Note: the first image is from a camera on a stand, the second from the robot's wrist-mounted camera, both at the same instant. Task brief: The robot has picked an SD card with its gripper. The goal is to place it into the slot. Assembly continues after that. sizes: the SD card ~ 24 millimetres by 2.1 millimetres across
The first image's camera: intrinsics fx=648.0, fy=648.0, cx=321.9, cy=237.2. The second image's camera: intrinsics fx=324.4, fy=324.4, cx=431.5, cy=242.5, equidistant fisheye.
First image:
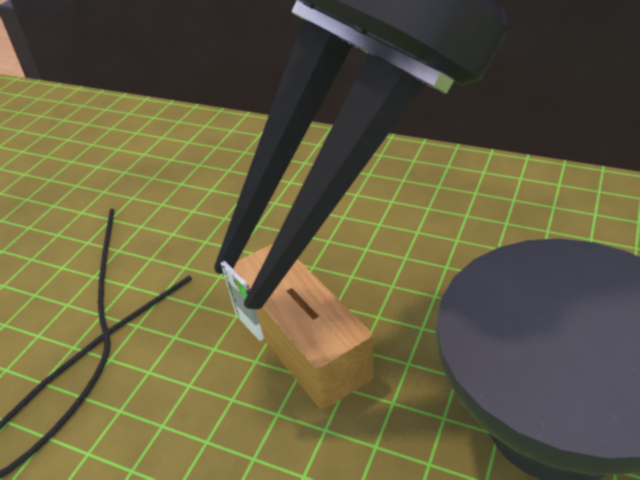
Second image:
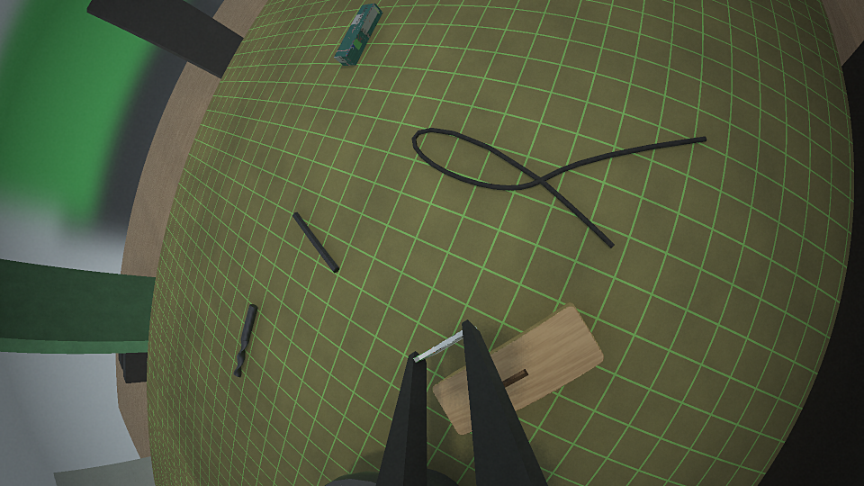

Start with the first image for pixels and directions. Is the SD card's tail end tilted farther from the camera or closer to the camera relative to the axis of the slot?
Farther
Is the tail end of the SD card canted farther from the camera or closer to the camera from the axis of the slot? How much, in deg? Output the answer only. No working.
Farther, 7°
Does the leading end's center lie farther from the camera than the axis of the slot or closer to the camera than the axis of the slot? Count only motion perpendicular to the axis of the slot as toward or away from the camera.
Closer
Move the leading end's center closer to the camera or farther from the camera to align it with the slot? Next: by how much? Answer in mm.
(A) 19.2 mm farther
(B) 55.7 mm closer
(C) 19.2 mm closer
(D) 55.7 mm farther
A
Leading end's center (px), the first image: (249, 327)
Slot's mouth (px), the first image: (302, 303)
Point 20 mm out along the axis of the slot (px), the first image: (298, 275)
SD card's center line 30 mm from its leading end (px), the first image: (235, 277)
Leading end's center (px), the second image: (456, 340)
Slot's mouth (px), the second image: (505, 383)
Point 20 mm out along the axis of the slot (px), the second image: (497, 395)
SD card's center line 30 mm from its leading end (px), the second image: (439, 346)
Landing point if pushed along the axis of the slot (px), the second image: (463, 336)
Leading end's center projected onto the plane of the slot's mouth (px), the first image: (253, 342)
